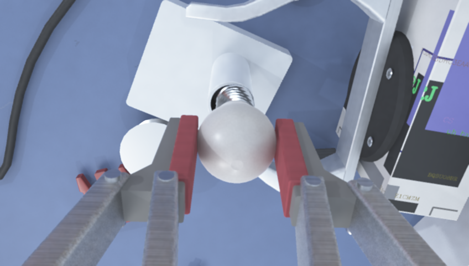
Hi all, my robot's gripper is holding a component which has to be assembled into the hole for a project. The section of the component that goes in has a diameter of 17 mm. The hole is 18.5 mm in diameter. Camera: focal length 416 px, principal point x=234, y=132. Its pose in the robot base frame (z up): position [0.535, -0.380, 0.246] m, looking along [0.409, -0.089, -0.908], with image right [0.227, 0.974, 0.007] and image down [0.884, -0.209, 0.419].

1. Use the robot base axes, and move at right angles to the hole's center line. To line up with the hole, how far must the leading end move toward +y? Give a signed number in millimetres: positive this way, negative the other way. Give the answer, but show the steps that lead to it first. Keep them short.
Move to the right ≈ -2.1 mm, along [0.22, 0.98, 0.00]
Move away from the viewer ≈ 3.1 mm, along [0.98, -0.22, 0.00]
y: -2.1 × 0.98 + 3.1 × -0.22 = -2.7 mm
So: -2.7

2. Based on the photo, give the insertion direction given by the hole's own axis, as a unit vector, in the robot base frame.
[0.00, 0.00, -1.00]

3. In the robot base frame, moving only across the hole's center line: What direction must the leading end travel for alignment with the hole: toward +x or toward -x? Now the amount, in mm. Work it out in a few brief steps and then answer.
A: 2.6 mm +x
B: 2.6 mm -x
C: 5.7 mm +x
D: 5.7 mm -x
Move to the right ≈ -2.1 mm, along [0.22, 0.98, 0.00]
Move away from the viewer ≈ 3.1 mm, along [0.98, -0.22, 0.00]
x: -2.1 × 0.22 + 3.1 × 0.98 = 2.6 mm
So: A

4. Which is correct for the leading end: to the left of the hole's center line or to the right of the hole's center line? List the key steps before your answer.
Leading end at x=235, y=101, hole at x=230, y=104
Gap along the axis ≈ 4.3 mm
Pushed straight in, it lands at x=235, y=97
Its miss has a component of 4.6 px to the right
Scale that way ≈ 2.2 px/mm
Offset = 4.6 / 2.2 = 2.1 mm
So: right

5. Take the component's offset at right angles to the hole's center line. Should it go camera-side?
No.

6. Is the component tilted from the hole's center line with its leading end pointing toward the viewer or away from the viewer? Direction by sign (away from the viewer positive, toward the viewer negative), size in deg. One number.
-5

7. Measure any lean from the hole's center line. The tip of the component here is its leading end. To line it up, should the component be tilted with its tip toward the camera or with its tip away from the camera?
Tilt it 5° with its tip away from the camera.

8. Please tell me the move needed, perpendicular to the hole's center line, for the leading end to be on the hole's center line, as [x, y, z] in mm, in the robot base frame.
[2.6, -2.7, 0.0]

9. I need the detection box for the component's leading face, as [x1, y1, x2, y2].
[217, 85, 252, 116]

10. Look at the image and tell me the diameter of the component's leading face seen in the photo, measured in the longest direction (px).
35 px

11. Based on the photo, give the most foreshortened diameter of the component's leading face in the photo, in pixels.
31 px

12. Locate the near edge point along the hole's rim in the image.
x=230, y=84

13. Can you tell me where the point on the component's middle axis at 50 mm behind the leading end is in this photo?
x=237, y=164

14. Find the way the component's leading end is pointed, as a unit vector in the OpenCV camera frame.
[-0.01, -0.50, 0.87]

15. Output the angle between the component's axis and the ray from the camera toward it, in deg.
25°

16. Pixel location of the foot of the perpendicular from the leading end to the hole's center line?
x=230, y=107

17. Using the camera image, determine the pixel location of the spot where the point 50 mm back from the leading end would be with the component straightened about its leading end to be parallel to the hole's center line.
x=236, y=153
